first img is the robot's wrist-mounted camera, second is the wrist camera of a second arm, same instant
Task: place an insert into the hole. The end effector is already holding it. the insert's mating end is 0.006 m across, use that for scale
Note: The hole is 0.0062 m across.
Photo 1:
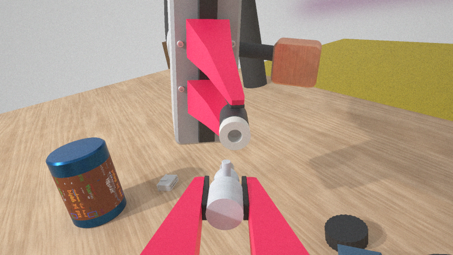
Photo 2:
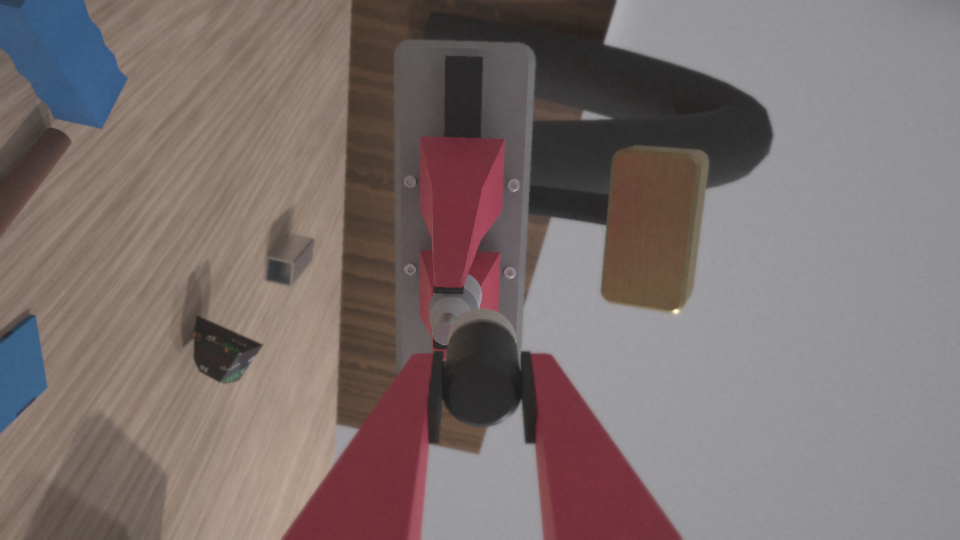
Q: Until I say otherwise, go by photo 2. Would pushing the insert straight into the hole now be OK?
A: Not yet. Tilt the insert's back end 4° to the left and 2° nearer to the camera, pivoting on its leading end. Shift the insert 7.9 mm to the right and 3.9 mm nearer to the camera. Then slide it straight in.
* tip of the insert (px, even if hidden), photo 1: (227, 167)
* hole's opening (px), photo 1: (234, 136)
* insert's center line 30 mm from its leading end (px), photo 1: (224, 211)
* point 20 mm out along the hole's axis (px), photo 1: (236, 160)
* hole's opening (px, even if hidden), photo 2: (482, 340)
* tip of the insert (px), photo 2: (444, 333)
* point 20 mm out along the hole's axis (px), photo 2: (482, 307)
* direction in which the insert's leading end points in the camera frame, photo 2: [-0.07, 0.25, -0.97]
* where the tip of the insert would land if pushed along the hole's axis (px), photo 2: (441, 355)
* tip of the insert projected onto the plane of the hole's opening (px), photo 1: (226, 152)

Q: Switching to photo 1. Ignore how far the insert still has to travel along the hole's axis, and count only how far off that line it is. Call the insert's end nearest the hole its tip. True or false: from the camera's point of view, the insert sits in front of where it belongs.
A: False

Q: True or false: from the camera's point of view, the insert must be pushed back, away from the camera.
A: False

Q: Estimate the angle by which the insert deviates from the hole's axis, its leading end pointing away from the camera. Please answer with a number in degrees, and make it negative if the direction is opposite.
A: 4
